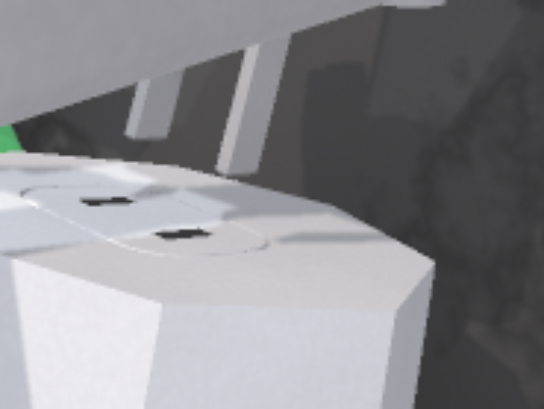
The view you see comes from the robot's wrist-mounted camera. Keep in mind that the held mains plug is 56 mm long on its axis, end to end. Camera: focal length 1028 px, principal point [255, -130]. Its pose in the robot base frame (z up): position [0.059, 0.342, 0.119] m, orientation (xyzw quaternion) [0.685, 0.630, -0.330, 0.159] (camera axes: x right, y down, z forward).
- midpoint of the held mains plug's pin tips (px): [189, 155]
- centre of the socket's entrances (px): [144, 217]
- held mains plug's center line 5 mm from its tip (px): [200, 111]
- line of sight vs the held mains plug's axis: 79.2 degrees
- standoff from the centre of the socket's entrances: 8 mm
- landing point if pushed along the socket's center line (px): [177, 224]
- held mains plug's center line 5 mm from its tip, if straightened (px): [197, 110]
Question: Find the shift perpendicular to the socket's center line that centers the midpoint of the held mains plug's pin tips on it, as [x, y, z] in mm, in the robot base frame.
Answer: [-0.7, -3.0, 2.2]
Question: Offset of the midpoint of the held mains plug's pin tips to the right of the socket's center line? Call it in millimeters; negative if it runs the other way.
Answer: 4
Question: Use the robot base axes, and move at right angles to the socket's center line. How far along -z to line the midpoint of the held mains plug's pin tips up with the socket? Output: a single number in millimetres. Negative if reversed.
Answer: -2
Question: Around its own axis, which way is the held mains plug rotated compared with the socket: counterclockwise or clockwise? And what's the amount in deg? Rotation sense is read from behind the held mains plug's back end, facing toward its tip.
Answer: counterclockwise, 10.6 degrees
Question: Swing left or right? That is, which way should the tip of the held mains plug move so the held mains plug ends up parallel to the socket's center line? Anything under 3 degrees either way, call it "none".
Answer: right
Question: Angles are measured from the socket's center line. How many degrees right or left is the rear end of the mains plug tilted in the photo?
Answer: 4.1° right.
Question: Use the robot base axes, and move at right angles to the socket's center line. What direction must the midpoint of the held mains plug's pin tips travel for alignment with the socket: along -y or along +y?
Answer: -y
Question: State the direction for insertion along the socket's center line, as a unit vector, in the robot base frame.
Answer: [0.98, -0.22, 0.00]
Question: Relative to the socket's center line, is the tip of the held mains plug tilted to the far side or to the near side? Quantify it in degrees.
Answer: far side, 1.2 degrees
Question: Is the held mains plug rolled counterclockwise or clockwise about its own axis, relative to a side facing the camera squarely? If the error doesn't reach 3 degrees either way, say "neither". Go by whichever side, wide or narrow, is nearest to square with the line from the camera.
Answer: clockwise
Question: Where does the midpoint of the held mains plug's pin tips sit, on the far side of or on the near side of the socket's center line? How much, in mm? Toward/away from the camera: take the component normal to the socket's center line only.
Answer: near side, 1 mm
